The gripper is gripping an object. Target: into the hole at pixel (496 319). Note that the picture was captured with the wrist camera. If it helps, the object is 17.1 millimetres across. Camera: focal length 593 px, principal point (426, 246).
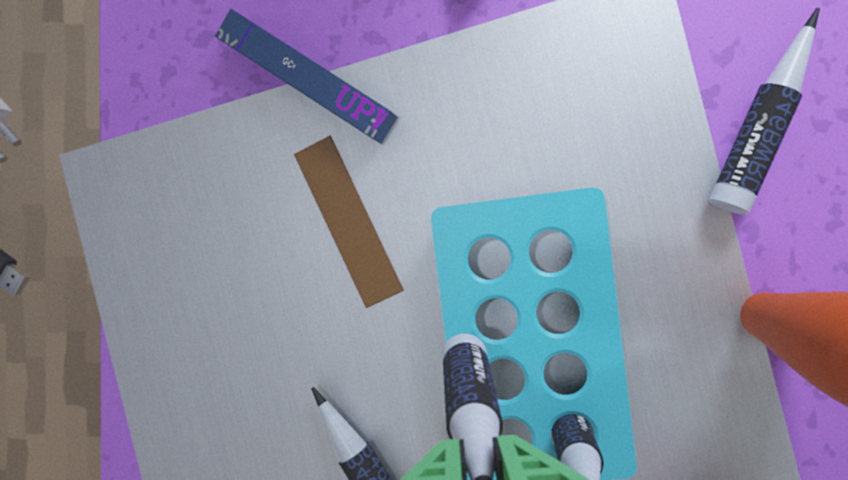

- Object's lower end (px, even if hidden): (464, 353)
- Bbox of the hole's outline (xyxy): [474, 298, 517, 340]
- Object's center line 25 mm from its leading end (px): (468, 382)
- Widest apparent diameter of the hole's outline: 43 px
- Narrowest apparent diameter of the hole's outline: 42 px
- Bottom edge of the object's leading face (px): (463, 371)
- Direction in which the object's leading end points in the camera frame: [0.00, -0.22, 0.97]
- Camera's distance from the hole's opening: 26.0 cm
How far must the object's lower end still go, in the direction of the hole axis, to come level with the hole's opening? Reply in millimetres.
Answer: Hard to tell when looking along the axis: roughly 15 to 42 mm. A look from the side would settle it.
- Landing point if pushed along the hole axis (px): (469, 339)
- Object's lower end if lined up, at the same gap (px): (494, 331)
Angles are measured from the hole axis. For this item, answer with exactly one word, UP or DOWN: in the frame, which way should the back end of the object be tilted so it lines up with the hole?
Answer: UP
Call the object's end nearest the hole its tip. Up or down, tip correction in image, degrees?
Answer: Down 11°
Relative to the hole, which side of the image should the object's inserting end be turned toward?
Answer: Right
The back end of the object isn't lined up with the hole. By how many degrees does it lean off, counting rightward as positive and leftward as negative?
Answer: +8°
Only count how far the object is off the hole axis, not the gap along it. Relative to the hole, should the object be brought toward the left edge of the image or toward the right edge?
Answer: It should be brought toward the right edge.
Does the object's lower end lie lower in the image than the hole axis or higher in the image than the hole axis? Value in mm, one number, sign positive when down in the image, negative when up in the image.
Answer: 9
